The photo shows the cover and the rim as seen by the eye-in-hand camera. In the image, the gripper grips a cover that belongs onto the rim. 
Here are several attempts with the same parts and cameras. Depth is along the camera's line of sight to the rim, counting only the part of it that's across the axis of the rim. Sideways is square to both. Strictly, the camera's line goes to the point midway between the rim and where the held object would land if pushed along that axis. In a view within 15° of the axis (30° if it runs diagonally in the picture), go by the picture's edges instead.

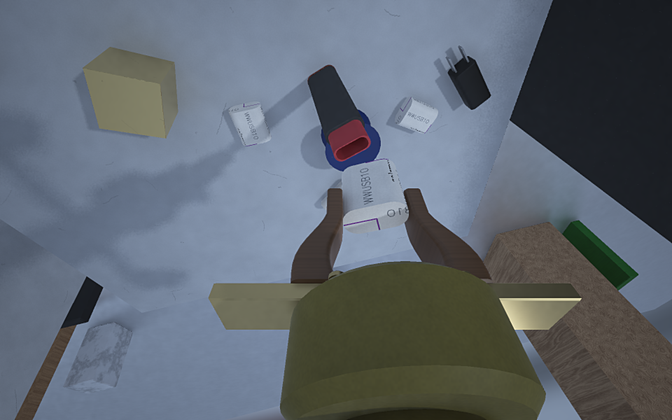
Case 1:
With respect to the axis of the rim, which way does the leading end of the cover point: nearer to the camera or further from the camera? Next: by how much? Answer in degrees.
further, 8 degrees
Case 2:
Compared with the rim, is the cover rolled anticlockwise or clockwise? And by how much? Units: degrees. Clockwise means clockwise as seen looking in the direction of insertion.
clockwise, 11 degrees
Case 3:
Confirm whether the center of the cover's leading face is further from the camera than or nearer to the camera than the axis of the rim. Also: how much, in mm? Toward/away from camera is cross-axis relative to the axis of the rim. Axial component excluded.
nearer, 1 mm
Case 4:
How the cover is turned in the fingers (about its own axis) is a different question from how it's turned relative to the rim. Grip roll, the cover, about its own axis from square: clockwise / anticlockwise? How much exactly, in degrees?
anticlockwise, 16 degrees
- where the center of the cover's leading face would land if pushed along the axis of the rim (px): (355, 145)
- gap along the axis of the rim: 29 mm

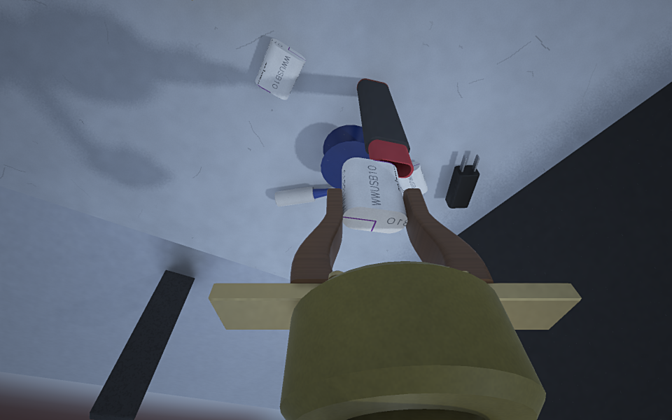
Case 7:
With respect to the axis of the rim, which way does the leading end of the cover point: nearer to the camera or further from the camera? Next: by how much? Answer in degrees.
nearer, 3 degrees
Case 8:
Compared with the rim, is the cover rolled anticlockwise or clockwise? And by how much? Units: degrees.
anticlockwise, 2 degrees
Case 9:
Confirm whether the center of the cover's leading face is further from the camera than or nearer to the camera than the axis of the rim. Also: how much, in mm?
nearer, 7 mm
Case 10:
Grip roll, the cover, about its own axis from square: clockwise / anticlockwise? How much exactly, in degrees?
clockwise, 10 degrees
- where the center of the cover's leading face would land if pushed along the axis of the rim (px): (368, 163)
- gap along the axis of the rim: 7 mm

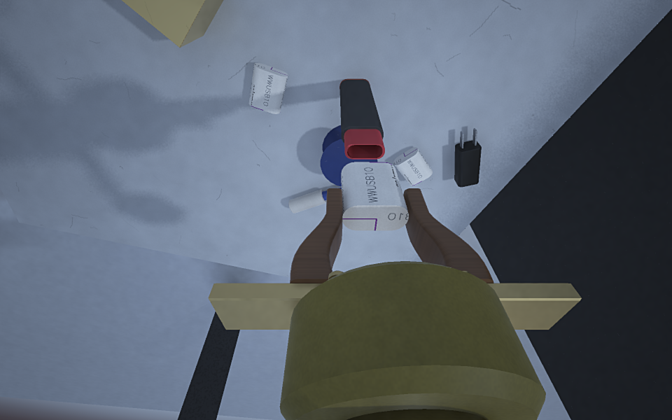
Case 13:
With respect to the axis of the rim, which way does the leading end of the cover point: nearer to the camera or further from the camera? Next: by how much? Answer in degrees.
0 degrees
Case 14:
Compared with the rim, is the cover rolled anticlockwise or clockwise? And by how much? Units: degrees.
0 degrees
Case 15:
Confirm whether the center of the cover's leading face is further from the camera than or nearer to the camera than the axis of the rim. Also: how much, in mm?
0 mm
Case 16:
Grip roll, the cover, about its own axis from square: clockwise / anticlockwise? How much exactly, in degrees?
0 degrees
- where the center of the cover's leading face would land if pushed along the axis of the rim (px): (364, 151)
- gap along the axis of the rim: 24 mm

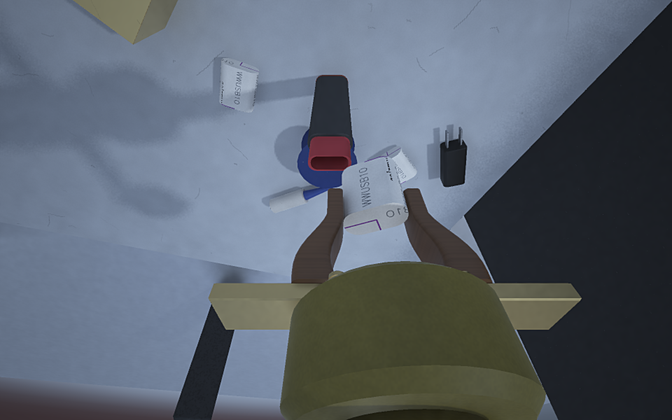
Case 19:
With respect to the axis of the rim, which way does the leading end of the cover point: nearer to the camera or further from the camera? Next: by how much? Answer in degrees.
0 degrees
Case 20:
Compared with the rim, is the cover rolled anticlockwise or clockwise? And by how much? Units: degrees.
anticlockwise, 22 degrees
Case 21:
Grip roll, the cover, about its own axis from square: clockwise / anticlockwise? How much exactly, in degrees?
anticlockwise, 22 degrees
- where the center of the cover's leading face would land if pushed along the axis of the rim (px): (367, 162)
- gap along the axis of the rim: 9 mm

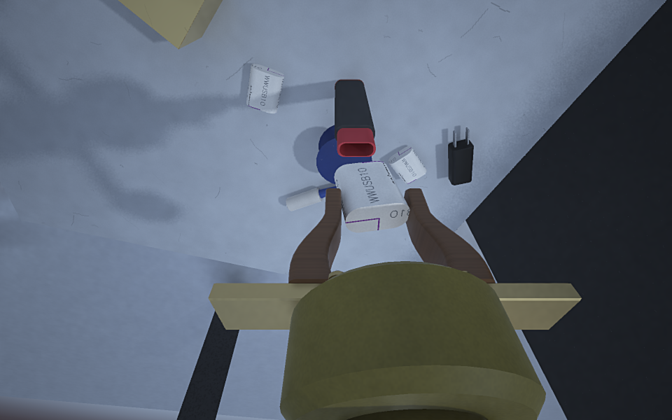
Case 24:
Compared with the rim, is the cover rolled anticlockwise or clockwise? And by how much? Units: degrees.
anticlockwise, 2 degrees
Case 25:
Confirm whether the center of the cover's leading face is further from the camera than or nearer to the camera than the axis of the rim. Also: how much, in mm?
nearer, 2 mm
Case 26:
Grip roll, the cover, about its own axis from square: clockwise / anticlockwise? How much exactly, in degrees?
anticlockwise, 2 degrees
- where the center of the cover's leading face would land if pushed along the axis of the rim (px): (357, 146)
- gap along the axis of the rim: 31 mm

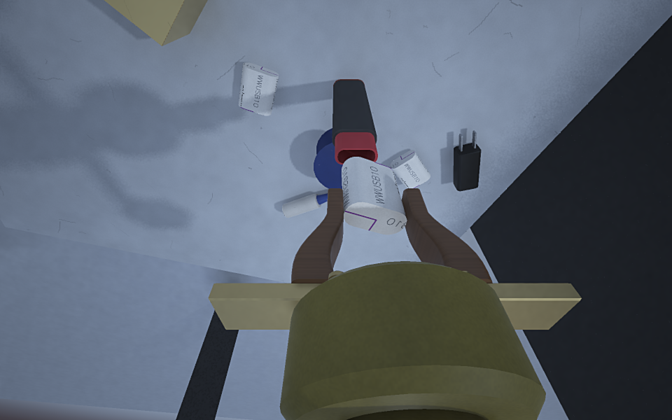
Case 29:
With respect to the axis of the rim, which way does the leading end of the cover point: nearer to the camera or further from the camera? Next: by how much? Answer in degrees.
nearer, 2 degrees
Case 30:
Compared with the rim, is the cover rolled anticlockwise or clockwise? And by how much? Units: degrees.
clockwise, 22 degrees
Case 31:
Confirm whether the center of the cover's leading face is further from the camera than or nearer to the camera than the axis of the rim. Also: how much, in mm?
further, 3 mm
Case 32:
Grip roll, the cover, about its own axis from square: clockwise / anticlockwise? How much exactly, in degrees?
clockwise, 22 degrees
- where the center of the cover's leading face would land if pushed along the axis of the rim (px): (366, 160)
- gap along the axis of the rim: 13 mm

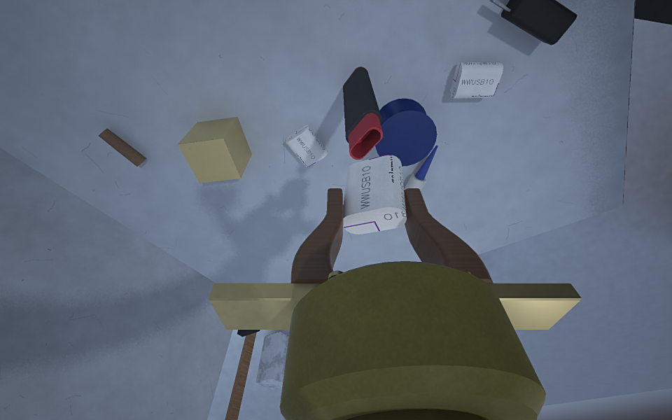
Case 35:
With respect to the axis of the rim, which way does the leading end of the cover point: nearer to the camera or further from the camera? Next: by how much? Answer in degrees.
nearer, 7 degrees
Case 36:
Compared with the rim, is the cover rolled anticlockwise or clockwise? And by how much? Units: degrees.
clockwise, 29 degrees
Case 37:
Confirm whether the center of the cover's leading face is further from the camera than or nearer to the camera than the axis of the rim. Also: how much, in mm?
further, 2 mm
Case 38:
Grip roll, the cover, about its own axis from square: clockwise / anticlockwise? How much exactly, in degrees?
anticlockwise, 24 degrees
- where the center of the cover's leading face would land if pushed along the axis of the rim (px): (369, 146)
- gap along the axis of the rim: 25 mm

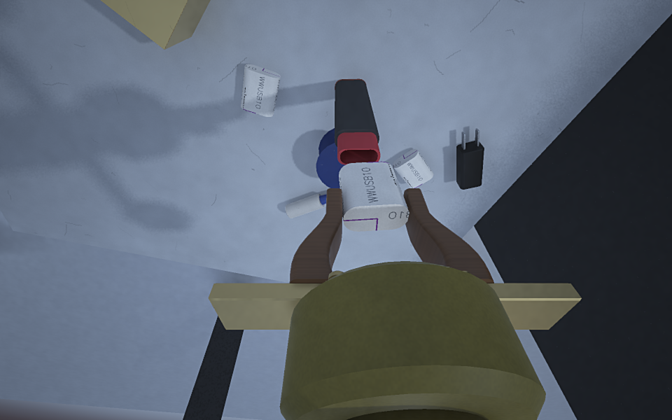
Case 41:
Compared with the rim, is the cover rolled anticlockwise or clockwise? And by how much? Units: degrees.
anticlockwise, 1 degree
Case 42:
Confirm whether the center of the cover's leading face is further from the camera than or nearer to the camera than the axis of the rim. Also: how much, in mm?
further, 4 mm
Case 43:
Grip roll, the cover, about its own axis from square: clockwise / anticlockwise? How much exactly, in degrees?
anticlockwise, 2 degrees
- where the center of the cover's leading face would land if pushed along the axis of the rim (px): (364, 161)
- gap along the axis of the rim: 13 mm
